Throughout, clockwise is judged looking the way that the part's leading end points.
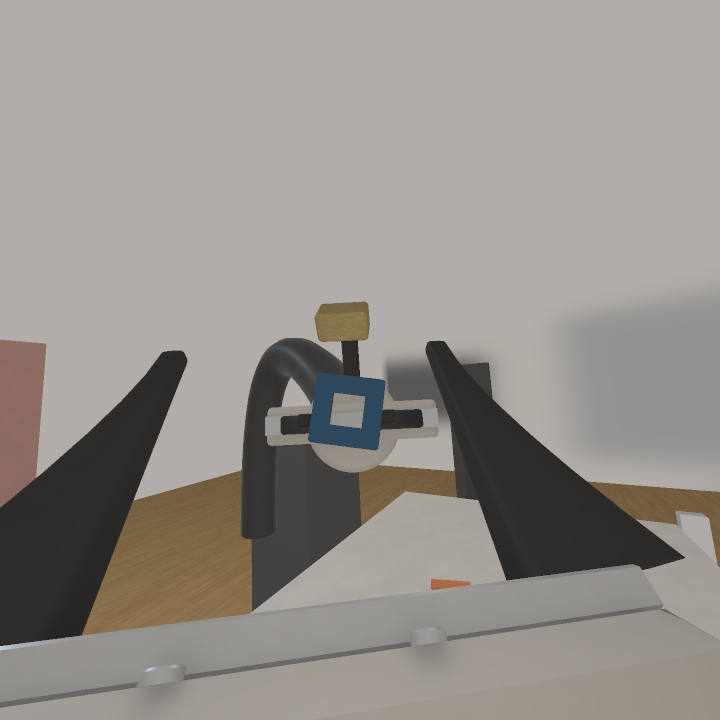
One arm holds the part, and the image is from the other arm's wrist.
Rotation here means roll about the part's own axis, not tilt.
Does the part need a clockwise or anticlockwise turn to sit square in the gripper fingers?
clockwise
